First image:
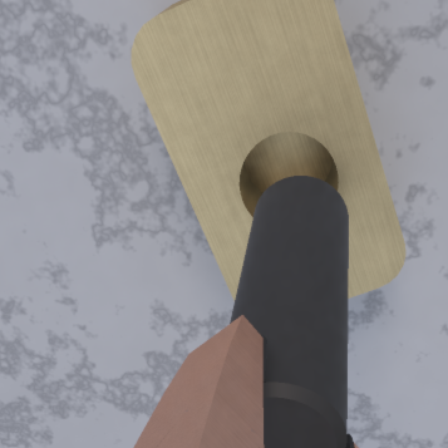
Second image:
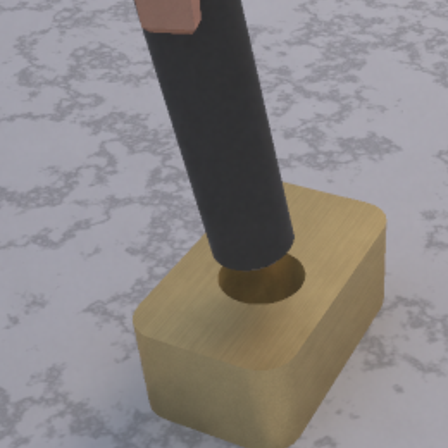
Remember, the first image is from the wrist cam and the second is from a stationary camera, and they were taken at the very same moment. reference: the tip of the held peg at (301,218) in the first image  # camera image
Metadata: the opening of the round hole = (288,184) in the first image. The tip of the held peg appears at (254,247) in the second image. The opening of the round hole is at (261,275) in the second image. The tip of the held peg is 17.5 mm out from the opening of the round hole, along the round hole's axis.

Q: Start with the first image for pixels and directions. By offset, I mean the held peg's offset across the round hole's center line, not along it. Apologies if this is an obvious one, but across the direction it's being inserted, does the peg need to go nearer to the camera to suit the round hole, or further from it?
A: nearer
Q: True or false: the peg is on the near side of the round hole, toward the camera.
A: False
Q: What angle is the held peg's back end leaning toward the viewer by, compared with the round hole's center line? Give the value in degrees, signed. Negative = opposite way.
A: -7.2
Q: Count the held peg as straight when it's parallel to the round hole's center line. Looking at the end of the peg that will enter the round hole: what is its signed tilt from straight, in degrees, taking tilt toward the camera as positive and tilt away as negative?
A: 7.2°
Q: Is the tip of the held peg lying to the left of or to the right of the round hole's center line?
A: right
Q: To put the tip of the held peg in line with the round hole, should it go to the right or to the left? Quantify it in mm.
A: left, 3.5 mm
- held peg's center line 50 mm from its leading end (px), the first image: (290,310)
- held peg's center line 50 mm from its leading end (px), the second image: (219,118)
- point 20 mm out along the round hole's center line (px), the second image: (258,229)
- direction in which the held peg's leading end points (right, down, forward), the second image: [0.15, 0.70, 0.70]
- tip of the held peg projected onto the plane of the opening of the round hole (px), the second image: (257,287)
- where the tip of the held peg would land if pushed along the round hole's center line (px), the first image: (300,200)
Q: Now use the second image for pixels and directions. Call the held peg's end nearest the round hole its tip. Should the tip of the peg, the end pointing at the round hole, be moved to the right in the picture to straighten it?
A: No
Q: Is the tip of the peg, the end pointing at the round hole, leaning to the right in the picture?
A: Yes
